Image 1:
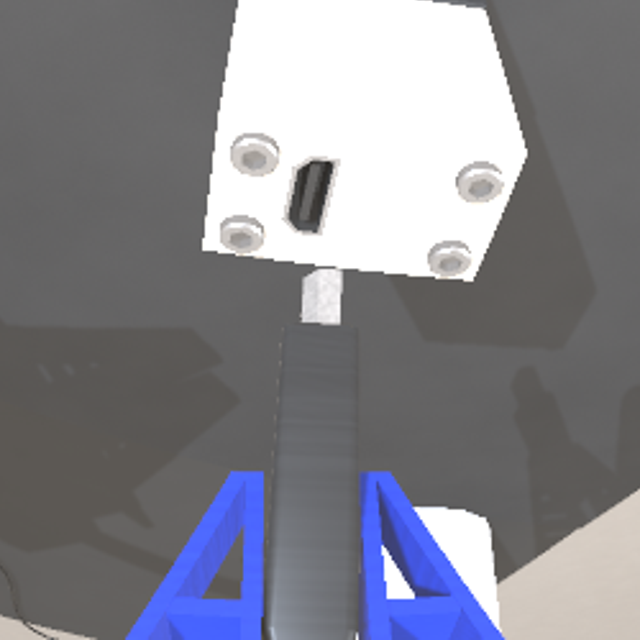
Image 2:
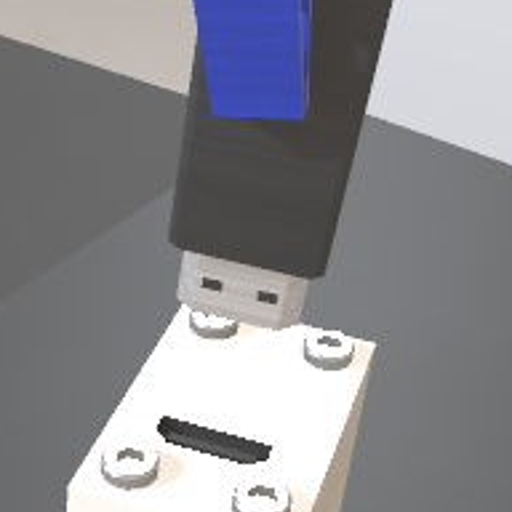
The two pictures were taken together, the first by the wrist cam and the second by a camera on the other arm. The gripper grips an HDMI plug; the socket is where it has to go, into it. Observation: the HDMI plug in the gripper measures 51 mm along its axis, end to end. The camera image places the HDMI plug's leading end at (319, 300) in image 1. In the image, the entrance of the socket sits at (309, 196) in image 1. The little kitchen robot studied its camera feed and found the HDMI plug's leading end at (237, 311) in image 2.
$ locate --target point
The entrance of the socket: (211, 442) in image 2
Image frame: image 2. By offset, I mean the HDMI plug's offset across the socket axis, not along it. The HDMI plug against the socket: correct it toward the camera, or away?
toward the camera
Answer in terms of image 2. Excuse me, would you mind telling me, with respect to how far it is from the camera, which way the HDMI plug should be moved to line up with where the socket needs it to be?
Nearer the camera
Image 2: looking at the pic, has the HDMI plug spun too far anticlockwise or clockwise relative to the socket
anticlockwise
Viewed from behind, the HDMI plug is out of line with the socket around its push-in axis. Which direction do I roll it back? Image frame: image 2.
Clockwise
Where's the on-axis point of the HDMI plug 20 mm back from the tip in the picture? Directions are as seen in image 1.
(314, 438)
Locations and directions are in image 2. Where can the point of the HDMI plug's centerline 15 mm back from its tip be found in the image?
(259, 196)
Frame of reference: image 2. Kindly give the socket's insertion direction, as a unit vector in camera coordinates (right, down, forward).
[-0.08, 0.77, 0.63]
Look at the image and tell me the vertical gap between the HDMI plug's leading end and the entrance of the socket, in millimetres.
18.4 mm
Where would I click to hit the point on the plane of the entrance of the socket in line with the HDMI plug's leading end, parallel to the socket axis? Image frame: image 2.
(222, 434)
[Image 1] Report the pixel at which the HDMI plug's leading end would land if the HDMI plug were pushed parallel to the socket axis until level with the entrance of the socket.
(321, 202)
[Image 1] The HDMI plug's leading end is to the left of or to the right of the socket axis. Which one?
Right
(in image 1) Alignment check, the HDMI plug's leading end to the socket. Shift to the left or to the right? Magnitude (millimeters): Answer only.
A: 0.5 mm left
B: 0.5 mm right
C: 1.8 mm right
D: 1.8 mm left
D
